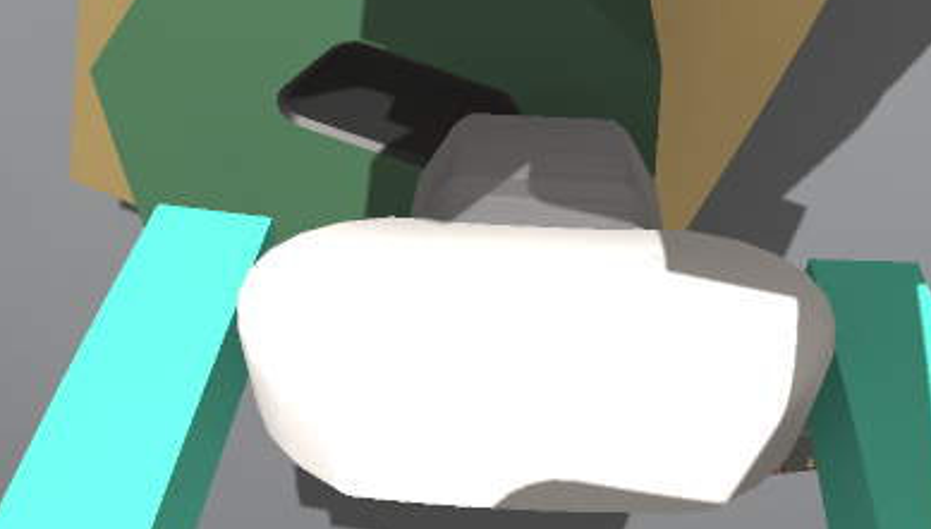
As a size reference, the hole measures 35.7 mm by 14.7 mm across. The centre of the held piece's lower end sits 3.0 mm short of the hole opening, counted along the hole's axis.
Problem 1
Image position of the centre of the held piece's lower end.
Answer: [539, 150]
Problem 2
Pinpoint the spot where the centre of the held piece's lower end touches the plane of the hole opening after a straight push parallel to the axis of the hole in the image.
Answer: [540, 137]
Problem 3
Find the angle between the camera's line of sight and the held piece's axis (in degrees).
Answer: 34
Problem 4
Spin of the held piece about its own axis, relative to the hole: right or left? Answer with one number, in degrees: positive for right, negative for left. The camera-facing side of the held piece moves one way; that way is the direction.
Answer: -18
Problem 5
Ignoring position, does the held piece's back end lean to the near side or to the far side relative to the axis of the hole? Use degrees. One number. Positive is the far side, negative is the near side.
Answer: -3
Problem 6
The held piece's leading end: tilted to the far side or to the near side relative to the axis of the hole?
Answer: far side
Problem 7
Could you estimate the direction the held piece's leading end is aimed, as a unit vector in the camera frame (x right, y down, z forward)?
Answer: [0.09, -0.49, 0.87]
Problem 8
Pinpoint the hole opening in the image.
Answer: [414, 114]
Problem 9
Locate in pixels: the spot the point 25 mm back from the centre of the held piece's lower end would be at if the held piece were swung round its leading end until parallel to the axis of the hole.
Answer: [530, 284]
